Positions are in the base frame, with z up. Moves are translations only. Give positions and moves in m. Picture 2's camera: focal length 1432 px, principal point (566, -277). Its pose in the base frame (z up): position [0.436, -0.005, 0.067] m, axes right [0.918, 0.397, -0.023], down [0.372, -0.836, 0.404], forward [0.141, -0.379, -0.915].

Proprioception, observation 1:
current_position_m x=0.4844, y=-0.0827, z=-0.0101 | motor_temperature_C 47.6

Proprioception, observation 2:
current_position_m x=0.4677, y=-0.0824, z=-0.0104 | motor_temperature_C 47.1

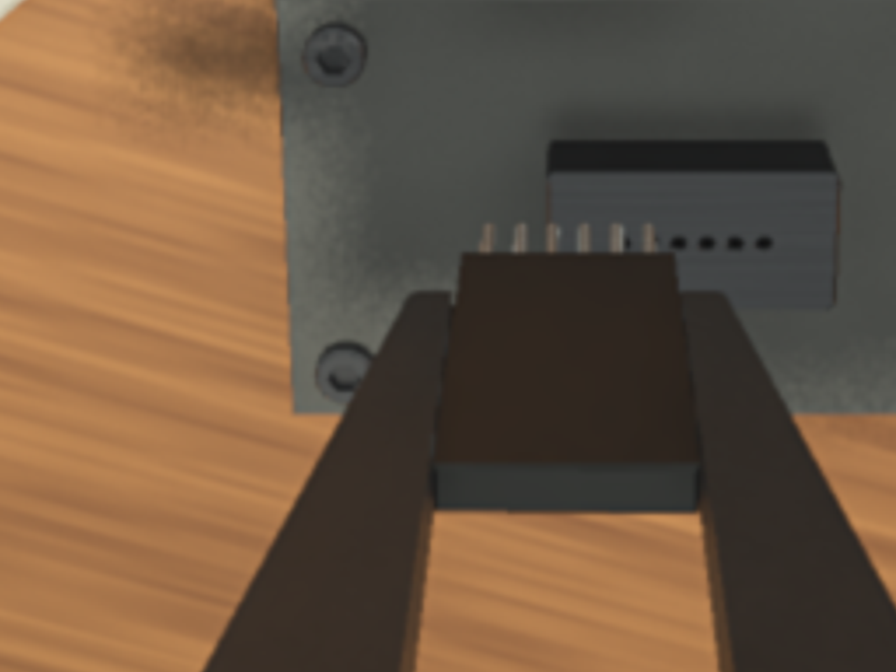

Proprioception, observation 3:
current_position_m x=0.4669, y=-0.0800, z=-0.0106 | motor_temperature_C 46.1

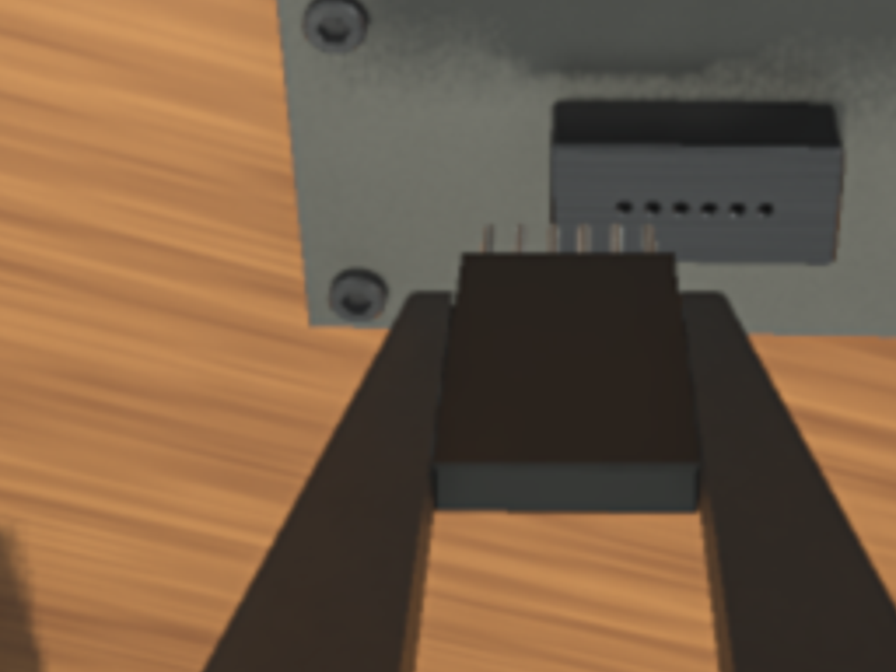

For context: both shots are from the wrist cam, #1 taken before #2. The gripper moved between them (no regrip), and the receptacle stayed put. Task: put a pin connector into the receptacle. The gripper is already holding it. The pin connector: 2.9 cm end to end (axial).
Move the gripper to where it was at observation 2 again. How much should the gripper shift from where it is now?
x=0.0008, y=-0.0024, z=0.0002
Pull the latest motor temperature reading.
46.1 C
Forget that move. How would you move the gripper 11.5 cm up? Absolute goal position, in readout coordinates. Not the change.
x=0.4669, y=-0.0800, z=0.1044
